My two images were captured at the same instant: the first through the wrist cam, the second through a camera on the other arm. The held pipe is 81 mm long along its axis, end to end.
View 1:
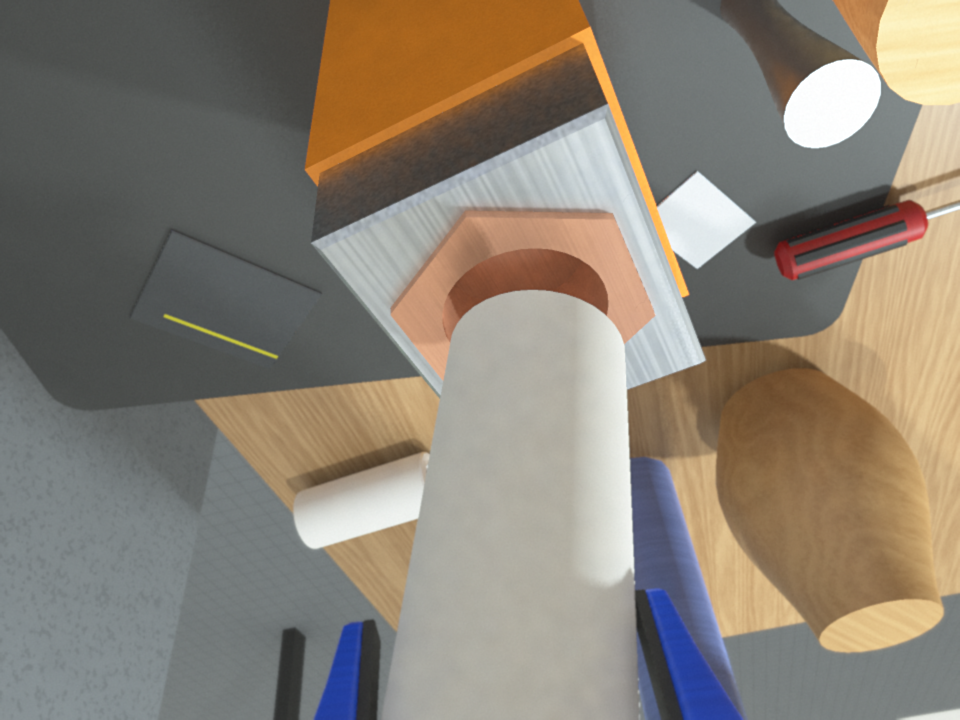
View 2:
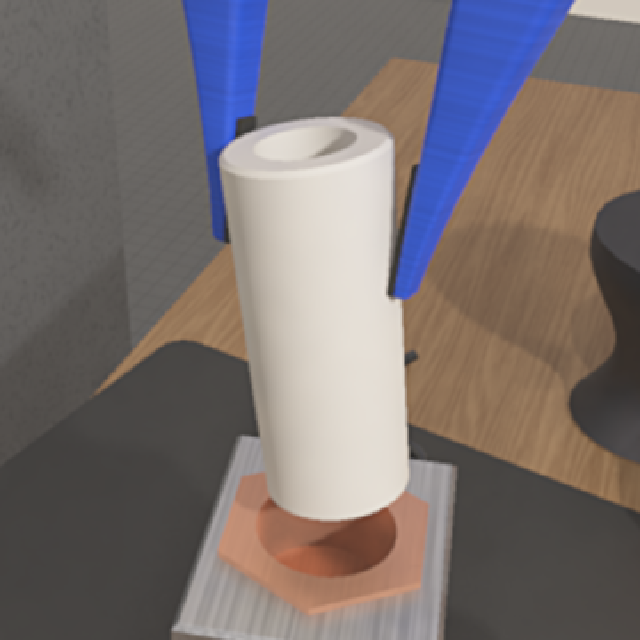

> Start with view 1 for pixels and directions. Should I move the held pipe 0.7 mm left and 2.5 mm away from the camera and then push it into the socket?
No. Swing the held pipe's rear end 10° right, pivoting on its tip. Then make that move, and push it straight in.
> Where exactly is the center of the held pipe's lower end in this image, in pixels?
[536, 356]
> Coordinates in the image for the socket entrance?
[525, 315]
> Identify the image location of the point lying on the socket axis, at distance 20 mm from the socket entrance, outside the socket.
[537, 383]
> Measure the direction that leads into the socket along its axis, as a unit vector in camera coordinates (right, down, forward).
[-0.08, -0.72, 0.69]
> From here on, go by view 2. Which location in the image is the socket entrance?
[326, 526]
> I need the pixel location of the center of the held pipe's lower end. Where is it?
[337, 477]
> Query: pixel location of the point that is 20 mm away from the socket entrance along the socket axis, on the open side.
[332, 466]
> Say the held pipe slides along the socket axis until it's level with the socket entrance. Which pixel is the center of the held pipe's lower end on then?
[332, 521]
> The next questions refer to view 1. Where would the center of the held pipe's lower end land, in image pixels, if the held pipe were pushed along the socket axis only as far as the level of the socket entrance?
[527, 306]
